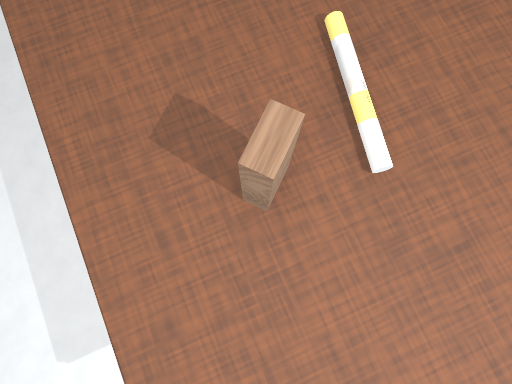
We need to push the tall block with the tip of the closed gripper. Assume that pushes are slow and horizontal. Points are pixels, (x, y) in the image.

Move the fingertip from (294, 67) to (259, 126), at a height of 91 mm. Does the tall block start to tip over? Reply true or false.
true
